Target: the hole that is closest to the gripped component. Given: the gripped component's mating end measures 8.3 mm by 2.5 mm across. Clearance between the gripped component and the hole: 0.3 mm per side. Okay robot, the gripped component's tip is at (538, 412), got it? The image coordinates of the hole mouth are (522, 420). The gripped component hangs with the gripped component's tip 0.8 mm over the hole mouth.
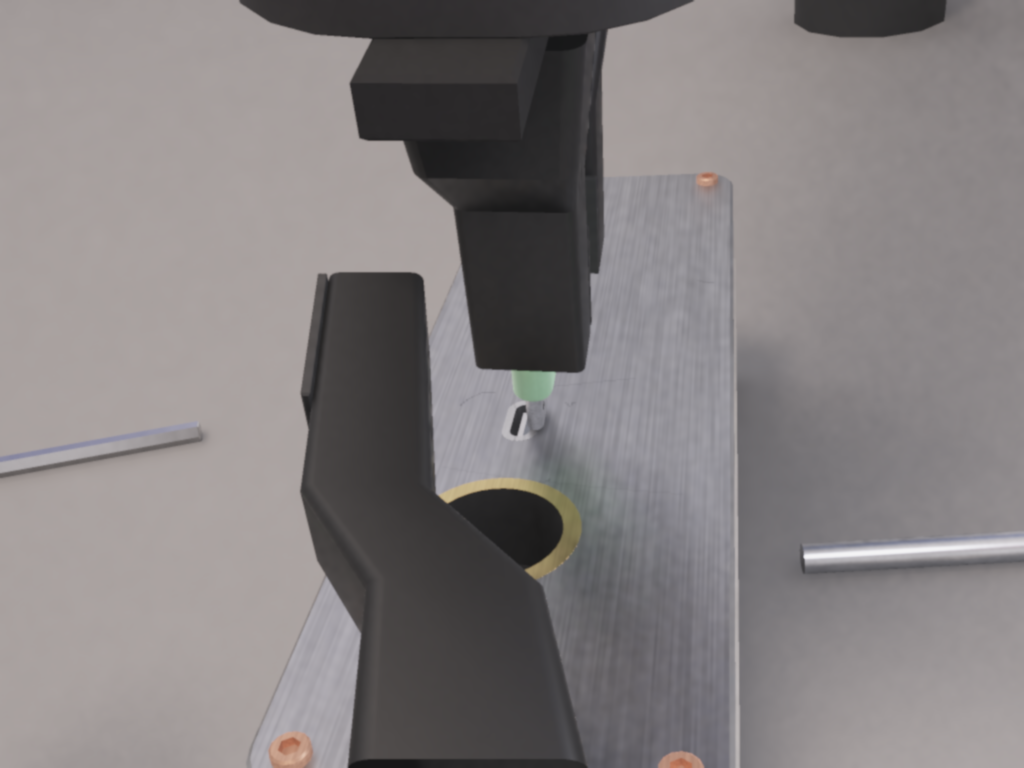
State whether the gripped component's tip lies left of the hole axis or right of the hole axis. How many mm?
3 mm right
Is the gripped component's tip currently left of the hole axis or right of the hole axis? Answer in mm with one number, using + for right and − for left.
+3
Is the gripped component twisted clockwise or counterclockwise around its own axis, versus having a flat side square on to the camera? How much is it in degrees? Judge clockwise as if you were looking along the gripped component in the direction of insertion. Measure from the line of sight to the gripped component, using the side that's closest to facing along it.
10° clockwise
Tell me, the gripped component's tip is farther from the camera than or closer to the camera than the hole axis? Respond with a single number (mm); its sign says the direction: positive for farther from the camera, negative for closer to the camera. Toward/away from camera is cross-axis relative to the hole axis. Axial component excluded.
0
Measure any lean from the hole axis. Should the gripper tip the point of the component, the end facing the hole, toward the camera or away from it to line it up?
Toward the camera
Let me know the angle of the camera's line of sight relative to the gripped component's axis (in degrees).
47
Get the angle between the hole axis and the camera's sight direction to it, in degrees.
57
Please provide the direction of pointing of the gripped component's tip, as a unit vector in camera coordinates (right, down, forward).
[0.07, 0.75, 0.66]
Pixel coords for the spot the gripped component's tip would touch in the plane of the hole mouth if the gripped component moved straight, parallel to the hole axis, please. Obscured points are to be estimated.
(538, 417)
